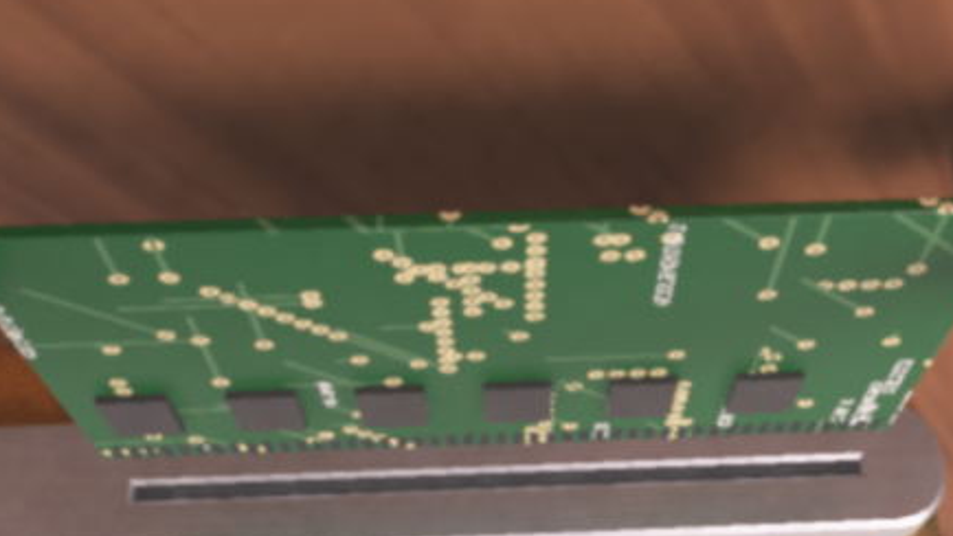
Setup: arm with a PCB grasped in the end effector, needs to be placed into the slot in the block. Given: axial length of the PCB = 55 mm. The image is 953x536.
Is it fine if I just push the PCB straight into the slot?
Yes. It's lined up and straight, so guide it straight in.
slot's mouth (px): (501, 478)
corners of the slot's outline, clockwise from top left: (148, 483), (845, 457), (848, 473), (146, 499)
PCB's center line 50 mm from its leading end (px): (493, 242)
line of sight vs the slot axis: 19°
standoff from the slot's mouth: 15 mm
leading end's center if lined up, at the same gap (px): (500, 439)
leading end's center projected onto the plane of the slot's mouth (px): (501, 478)
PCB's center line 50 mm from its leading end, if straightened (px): (496, 242)
